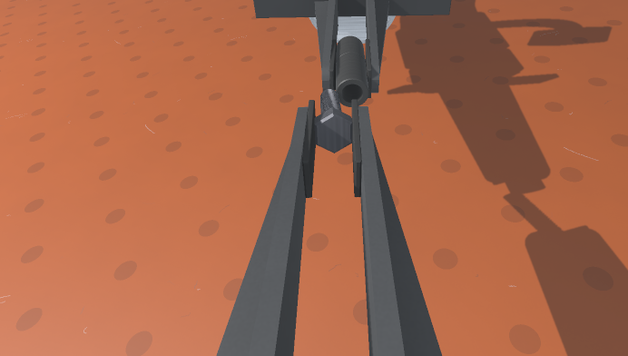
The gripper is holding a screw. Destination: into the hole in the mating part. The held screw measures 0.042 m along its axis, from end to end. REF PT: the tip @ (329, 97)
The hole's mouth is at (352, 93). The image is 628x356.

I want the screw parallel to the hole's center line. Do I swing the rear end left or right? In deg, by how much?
3° left
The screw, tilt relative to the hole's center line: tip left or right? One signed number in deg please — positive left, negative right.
3
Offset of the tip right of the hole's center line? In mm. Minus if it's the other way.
-9.7
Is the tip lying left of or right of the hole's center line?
left
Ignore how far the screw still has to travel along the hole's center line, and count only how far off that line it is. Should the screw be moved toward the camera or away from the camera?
toward the camera
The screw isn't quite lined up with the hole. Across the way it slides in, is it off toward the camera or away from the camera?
away
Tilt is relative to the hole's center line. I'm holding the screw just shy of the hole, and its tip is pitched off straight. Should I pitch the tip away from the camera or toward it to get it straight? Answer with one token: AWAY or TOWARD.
TOWARD
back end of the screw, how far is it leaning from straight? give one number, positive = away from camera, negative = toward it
-14°
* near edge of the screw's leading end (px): (329, 88)
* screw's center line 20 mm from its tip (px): (331, 112)
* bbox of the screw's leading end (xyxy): [320, 88, 338, 106]
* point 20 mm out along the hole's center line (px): (353, 120)
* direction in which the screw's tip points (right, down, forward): [-0.07, -0.39, 0.92]
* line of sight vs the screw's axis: 17°
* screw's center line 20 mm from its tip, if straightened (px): (328, 124)
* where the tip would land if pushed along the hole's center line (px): (329, 96)
